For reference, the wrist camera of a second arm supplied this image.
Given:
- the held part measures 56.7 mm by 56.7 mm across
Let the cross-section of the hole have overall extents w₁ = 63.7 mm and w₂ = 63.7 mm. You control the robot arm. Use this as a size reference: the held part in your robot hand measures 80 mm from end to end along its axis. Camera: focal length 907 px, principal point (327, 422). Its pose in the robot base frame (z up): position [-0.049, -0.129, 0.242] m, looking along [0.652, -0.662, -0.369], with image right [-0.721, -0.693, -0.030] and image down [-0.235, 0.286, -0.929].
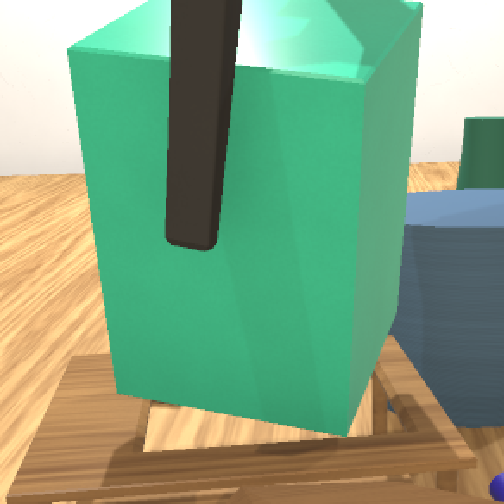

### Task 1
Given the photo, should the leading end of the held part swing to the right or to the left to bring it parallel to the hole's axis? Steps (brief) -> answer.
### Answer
Leading end at (266, 351)
50 mm back along its center line: (263, 165)
If it were straight, that would be at (254, 149)
The difference has a component of 7.3 px to the right
At about 4.35 px/mm, that's 7.3 / 4.35 = 1.7 mm
Its rear end leans asin(1.7 / 50) = 2° that way, so its leading end points to the left
Final answer: Right

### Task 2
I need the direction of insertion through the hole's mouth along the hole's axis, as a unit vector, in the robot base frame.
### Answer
[0.00, 0.00, -1.00]

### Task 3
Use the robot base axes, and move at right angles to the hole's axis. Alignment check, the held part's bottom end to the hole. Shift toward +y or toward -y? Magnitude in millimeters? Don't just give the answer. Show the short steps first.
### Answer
Move to the right ≈ -0.1 mm, along [-0.66, -0.75, 0.00]
Move away from the viewer ≈ 5.9 mm, along [0.75, -0.66, 0.00]
y: -0.1 × -0.75 + 5.9 × -0.66 = -3.8 mm
Final answer: -y, 3.8 mm

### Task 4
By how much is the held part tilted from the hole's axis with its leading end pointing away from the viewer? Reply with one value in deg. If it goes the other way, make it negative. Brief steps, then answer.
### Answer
If it were straight, the held part would be seen about 73° from end-on
It's seen about 56° from end-on
Its rear end leans 73 - 56 = 17° toward the viewer, so its leading end points away from the viewer
Final answer: 17

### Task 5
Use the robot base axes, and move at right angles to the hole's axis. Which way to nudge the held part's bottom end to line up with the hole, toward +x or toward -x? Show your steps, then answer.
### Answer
Move to the right ≈ -0.1 mm, along [-0.66, -0.75, 0.00]
Move away from the viewer ≈ 5.9 mm, along [0.75, -0.66, 0.00]
x: -0.1 × -0.66 + 5.9 × 0.75 = 4.5 mm
Final answer: +x

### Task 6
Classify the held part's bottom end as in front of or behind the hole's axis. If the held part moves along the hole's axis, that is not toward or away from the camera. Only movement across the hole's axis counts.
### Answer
In front

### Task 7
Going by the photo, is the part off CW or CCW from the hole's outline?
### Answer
It's off 22° CW.

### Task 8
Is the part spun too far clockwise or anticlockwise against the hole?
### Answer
clockwise

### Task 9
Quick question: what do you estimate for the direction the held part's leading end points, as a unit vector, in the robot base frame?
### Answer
[0.24, -0.17, -0.96]

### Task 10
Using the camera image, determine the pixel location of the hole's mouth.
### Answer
(268, 394)

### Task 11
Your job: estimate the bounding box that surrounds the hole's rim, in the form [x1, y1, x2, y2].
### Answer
[140, 352, 409, 449]

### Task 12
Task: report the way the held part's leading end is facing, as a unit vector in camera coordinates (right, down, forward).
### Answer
[-0.03, 0.78, 0.62]

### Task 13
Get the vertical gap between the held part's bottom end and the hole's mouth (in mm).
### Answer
13.7 mm

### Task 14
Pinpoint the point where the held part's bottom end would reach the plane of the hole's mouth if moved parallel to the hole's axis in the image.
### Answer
(269, 401)

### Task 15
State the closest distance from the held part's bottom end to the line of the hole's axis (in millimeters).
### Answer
5.9 mm
